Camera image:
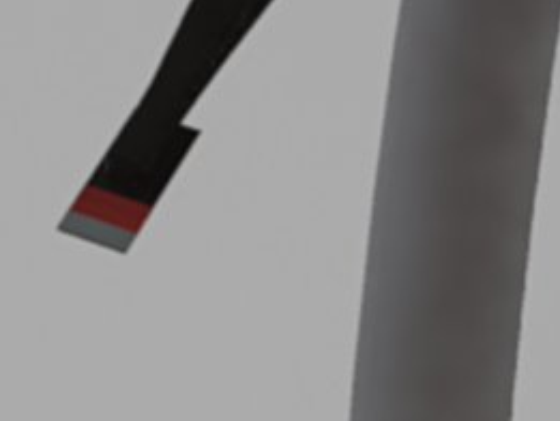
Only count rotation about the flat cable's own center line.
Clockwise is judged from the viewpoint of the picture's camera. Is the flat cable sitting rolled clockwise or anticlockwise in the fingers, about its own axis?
anticlockwise

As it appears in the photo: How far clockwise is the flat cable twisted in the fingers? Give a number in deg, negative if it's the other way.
-18

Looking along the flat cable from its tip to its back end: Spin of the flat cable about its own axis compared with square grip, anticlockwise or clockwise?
anticlockwise
